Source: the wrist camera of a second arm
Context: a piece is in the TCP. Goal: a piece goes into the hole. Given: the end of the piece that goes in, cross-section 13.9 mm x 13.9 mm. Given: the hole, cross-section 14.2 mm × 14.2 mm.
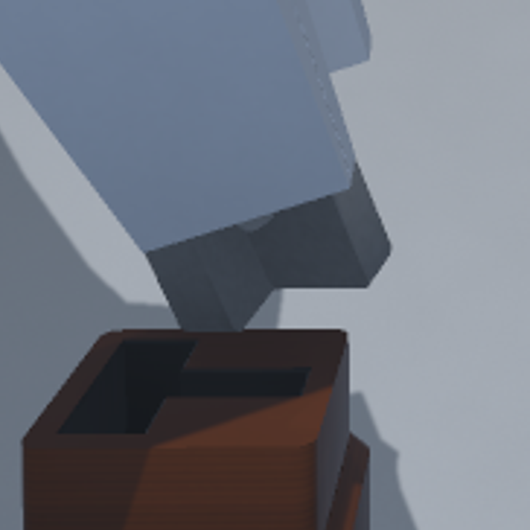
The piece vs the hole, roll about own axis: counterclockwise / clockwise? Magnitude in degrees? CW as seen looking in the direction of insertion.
Clockwise, 25.0°
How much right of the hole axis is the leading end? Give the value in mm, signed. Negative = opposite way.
7.6
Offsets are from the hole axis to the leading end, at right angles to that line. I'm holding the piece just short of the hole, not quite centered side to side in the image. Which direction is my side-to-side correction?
Leftward.
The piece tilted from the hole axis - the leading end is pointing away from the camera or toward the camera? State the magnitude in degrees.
Away, 11.4°
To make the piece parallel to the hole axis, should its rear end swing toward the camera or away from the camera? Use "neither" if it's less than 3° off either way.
Away
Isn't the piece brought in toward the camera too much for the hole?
No
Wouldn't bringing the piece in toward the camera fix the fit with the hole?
Yes
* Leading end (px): (306, 272)
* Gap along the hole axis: 3.7 mm
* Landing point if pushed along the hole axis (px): (307, 319)
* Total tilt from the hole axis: 23.3°
